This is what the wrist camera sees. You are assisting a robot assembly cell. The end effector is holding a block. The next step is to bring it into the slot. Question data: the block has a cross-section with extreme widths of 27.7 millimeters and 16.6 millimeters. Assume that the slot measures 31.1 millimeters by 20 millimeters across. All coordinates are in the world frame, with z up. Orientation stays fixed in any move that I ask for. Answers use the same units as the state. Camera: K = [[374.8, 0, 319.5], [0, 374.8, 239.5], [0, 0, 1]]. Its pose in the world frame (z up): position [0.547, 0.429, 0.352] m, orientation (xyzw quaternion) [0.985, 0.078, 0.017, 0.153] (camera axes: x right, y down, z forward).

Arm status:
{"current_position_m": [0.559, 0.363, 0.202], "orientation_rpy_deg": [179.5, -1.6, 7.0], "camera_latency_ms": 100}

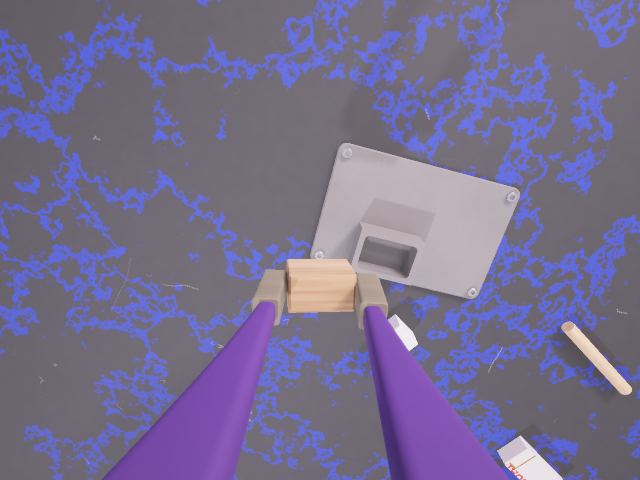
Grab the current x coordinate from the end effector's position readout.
0.559 m
